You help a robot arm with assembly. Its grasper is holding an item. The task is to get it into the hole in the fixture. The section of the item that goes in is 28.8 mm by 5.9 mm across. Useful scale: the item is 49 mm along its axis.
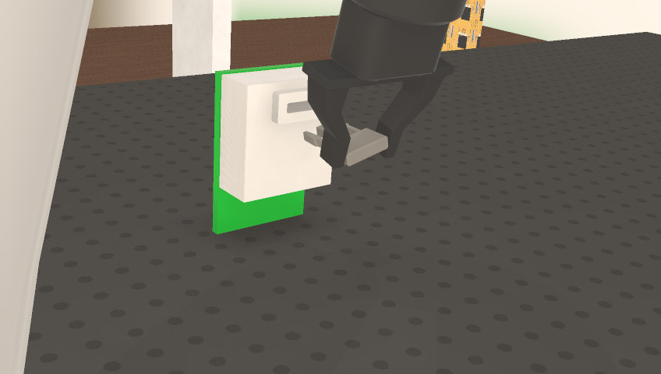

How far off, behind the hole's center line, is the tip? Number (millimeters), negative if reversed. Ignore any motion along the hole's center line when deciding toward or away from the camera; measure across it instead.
6.7
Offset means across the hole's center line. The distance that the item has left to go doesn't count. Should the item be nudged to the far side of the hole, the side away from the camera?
No
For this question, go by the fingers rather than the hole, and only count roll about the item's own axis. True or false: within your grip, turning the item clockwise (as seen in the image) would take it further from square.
False
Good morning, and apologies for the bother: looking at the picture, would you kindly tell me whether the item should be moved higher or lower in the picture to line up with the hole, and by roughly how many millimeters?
Higher, by 10.4 mm
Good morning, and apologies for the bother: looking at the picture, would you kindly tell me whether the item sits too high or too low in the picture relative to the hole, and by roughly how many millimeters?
Too low, by 10.4 mm
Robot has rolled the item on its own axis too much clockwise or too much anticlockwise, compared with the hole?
anticlockwise
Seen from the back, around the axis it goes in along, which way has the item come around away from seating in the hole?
Counterclockwise
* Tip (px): (319, 129)
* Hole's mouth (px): (305, 105)
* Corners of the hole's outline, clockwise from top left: (287, 103), (323, 98), (323, 108), (286, 113)
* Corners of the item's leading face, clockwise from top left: (303, 132), (334, 118), (335, 126), (304, 140)
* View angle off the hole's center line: 40°
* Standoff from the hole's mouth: 14.4 mm
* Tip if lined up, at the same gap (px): (318, 111)
